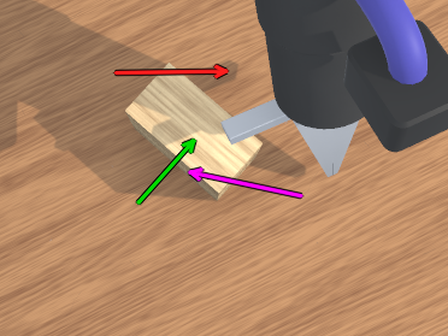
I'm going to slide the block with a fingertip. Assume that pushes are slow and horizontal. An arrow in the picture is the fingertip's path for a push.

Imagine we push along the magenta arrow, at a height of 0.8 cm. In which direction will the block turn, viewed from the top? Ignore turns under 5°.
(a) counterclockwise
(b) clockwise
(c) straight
b
